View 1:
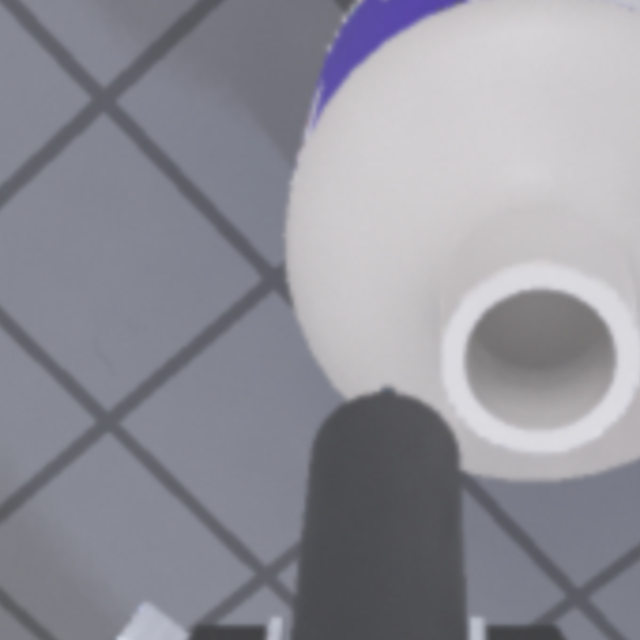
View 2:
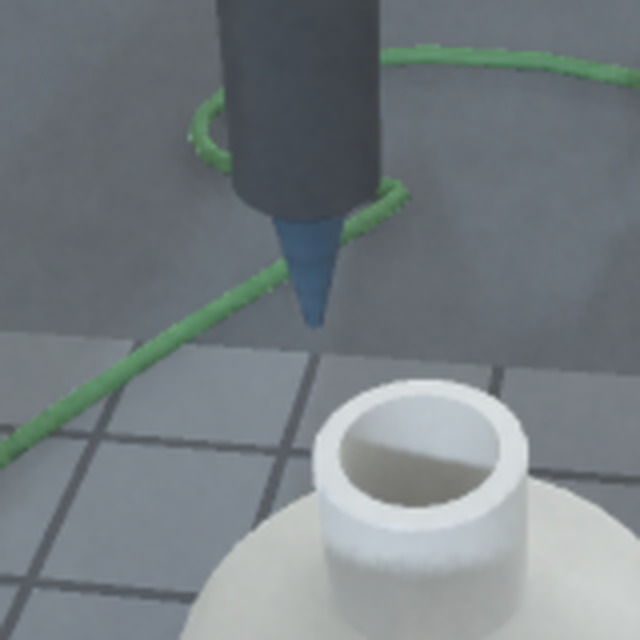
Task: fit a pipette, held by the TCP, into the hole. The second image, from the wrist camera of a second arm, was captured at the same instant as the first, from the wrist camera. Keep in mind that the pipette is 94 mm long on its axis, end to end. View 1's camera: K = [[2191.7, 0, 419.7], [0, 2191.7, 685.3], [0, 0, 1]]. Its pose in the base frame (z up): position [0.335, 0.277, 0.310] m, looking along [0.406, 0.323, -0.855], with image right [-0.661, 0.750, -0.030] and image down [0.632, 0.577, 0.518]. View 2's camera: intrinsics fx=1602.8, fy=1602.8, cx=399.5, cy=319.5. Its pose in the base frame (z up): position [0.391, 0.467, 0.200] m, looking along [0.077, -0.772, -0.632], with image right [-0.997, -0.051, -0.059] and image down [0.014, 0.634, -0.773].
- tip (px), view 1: (388, 393)
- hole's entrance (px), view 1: (540, 361)
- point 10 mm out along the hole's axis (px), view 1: (541, 397)
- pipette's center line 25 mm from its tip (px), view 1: (384, 484)
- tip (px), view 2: (314, 323)
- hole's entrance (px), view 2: (419, 449)
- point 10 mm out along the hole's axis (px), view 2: (414, 378)
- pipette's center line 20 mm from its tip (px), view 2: (306, 170)
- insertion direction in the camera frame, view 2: [0.06, 0.77, 0.63]
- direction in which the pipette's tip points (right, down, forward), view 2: [0.01, 0.78, 0.63]
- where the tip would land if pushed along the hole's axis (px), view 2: (320, 375)
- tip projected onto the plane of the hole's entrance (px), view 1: (390, 366)
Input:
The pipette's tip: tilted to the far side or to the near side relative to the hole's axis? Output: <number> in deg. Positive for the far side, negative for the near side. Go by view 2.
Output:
0
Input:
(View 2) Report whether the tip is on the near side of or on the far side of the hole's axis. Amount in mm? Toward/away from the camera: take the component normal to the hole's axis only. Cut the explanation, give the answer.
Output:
13.4 mm to the far side
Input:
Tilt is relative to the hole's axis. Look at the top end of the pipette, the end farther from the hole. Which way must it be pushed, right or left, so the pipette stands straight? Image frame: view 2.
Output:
Left
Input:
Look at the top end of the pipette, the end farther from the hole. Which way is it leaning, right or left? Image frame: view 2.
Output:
Right
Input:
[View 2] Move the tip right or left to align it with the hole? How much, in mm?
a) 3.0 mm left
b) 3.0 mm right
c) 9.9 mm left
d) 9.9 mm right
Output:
d
